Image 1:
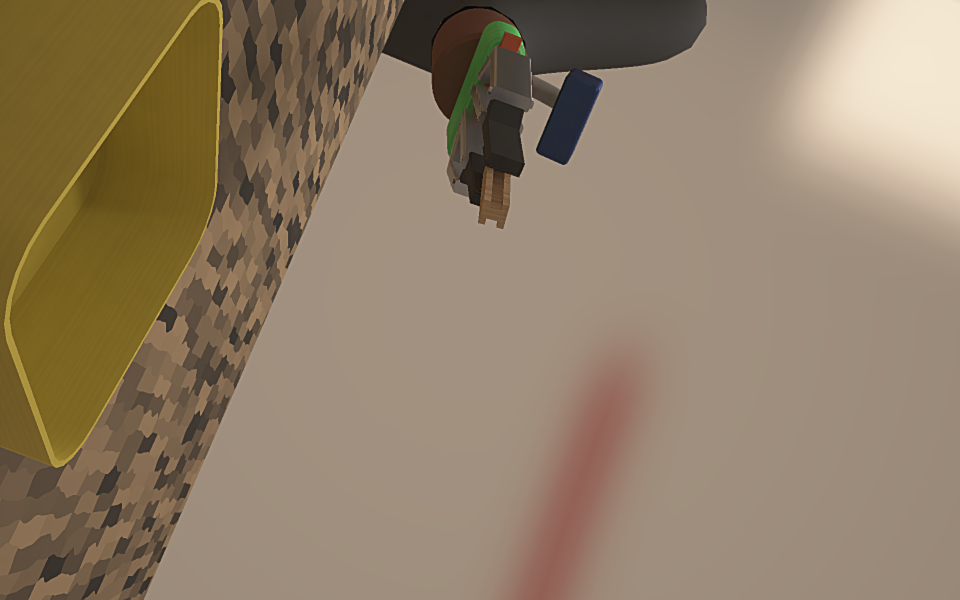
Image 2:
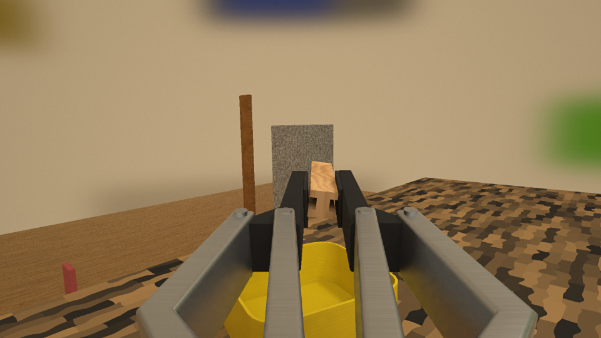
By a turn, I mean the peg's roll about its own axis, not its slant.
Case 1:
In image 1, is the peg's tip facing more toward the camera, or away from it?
toward
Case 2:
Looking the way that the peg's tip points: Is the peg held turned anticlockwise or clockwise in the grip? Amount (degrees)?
clockwise, 7 degrees
